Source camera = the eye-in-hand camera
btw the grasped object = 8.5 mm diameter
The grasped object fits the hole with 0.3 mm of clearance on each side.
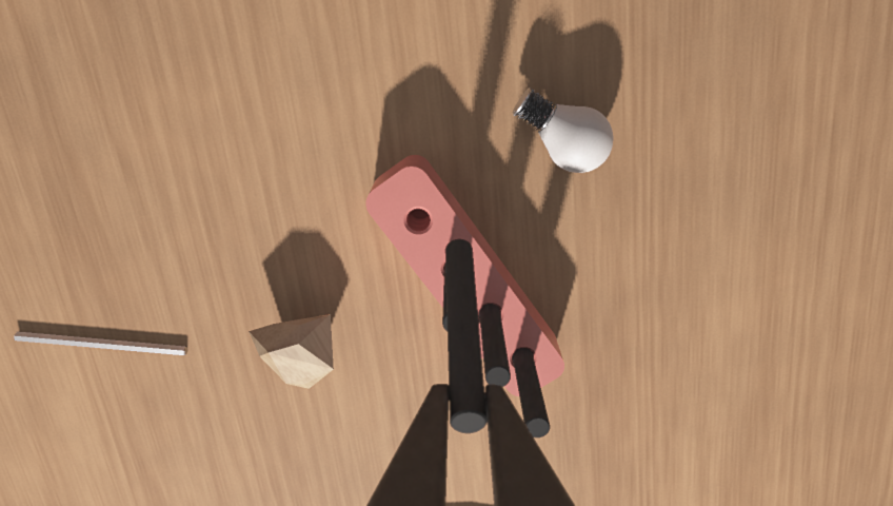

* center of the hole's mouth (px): (418, 220)
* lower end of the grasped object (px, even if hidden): (458, 249)
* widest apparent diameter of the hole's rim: 24 px
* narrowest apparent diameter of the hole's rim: 23 px
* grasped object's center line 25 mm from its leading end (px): (461, 305)
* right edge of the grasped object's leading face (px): (471, 249)
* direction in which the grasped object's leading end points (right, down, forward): [-0.02, -0.62, 0.79]
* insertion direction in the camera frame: [0.01, -0.34, 0.94]
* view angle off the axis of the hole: 17 deg
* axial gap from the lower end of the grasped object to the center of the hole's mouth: 45.2 mm
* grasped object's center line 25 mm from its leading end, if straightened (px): (459, 280)
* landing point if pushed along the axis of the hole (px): (457, 208)
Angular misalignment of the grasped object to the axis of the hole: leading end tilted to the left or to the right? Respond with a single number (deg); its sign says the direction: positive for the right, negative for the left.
-3
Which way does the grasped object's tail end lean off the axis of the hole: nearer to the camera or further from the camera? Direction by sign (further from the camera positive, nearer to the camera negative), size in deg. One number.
18
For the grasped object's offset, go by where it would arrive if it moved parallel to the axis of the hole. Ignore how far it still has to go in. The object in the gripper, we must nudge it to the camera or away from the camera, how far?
Away from the camera, 5.9 mm.
